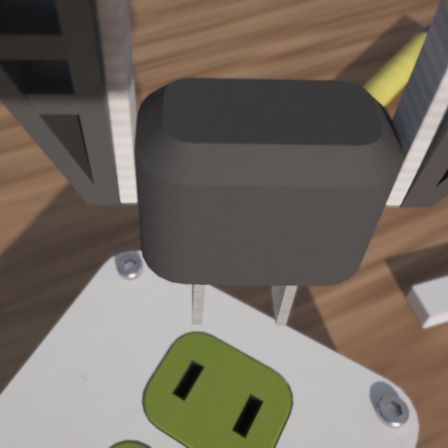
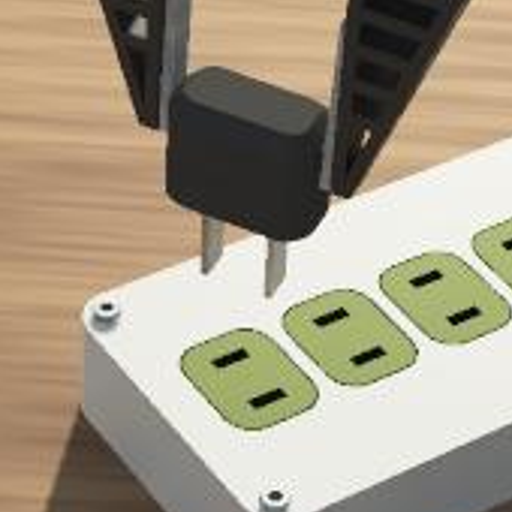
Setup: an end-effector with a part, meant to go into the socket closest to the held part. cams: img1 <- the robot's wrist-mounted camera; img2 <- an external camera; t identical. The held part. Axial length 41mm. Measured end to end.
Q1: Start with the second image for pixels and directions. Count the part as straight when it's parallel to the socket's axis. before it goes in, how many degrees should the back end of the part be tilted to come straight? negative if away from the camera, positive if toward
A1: -3°
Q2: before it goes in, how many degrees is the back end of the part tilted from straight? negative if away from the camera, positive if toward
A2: +3°
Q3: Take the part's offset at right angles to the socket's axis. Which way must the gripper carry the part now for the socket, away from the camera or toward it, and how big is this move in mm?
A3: Away from the camera, 3 mm.
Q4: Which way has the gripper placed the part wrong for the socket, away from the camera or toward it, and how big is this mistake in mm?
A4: Toward the camera, 3 mm.
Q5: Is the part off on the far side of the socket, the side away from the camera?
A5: No
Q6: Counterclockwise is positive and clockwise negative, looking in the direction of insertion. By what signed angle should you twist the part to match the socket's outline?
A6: -31°
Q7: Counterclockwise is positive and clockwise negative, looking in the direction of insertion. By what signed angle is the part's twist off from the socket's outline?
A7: +31°
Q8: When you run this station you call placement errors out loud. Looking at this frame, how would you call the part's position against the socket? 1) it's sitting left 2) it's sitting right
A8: 1
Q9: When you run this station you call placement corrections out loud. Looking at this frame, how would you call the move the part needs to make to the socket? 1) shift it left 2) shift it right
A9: 2
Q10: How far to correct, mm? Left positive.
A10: -3 mm
